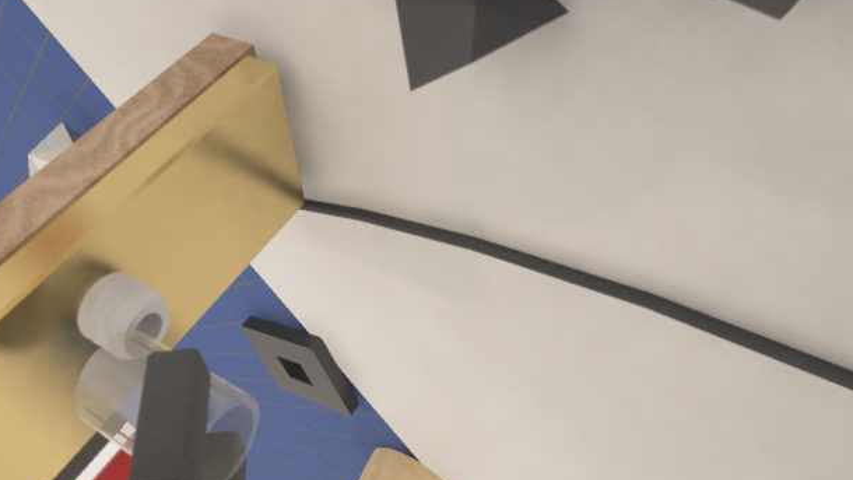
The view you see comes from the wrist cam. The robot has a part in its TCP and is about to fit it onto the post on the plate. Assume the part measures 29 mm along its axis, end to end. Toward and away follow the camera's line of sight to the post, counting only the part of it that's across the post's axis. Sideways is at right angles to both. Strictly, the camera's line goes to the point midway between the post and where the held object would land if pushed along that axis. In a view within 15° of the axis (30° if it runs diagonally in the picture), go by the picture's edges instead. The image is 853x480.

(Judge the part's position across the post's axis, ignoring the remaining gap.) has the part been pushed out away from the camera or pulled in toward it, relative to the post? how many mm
pulled in toward the camera, 3.3 mm
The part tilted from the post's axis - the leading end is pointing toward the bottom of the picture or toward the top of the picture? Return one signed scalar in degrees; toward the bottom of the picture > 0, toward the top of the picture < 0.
1
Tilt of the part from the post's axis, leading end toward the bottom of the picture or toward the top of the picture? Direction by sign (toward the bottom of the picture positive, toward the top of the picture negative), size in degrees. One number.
1
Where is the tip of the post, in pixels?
(147, 330)
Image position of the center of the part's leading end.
(115, 376)
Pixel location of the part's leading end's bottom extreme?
(85, 421)
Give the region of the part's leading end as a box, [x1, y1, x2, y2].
[73, 330, 152, 422]
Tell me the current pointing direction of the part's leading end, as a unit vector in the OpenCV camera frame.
[-0.81, -0.33, 0.49]
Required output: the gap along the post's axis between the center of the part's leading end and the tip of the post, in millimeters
2.4
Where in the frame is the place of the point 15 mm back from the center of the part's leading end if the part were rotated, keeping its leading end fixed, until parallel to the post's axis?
(167, 412)
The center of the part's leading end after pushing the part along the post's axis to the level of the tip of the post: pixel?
(107, 371)
